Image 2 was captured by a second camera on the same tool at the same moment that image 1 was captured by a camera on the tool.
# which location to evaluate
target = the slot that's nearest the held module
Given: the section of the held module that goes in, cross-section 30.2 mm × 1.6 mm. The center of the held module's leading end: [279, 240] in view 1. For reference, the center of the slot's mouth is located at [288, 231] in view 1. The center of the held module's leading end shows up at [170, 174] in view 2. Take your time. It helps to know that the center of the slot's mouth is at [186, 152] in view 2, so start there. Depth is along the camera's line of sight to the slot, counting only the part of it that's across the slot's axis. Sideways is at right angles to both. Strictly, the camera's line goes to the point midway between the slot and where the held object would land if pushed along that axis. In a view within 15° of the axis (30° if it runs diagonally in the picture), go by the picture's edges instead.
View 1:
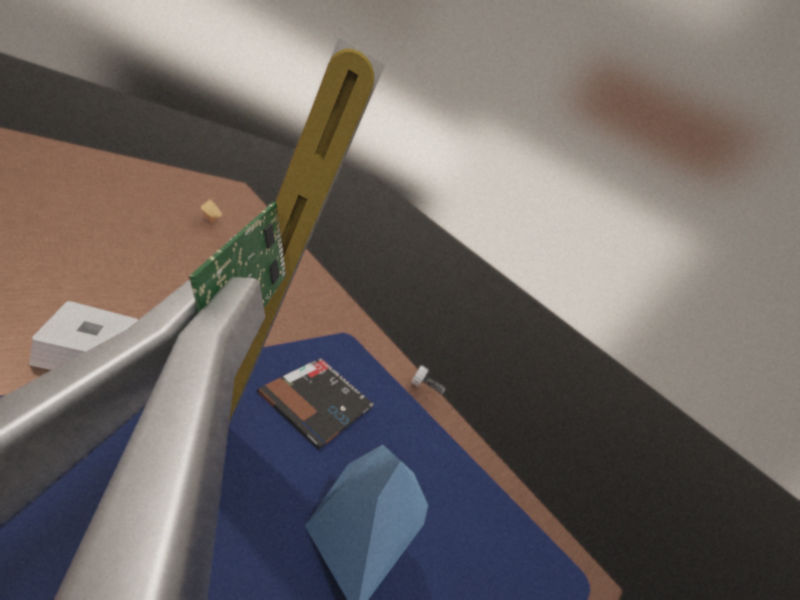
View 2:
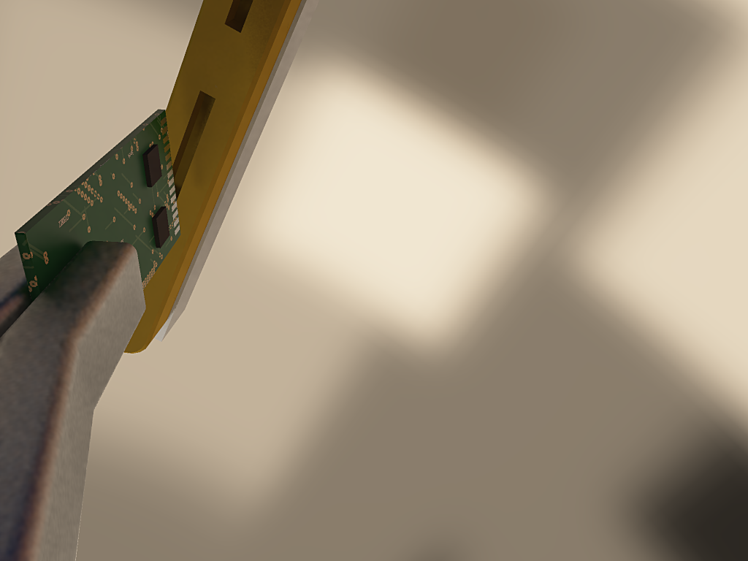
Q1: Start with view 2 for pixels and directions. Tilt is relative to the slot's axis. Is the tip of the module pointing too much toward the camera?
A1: No

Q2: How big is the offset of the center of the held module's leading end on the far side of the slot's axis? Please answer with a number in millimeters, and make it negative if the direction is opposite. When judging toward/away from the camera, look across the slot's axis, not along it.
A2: -1

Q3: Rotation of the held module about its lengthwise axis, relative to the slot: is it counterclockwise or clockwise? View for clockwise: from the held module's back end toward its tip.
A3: Counterclockwise
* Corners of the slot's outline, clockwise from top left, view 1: [298, 194], [307, 198], [280, 266], [271, 262]
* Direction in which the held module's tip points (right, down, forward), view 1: [0.05, -0.49, 0.87]
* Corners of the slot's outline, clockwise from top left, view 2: [200, 90], [215, 98], [173, 207], [159, 200]
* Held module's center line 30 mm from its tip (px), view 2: [121, 231]
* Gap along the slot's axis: 13 mm
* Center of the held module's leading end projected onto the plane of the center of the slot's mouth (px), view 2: [191, 154]
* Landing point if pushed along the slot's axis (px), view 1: [285, 230]
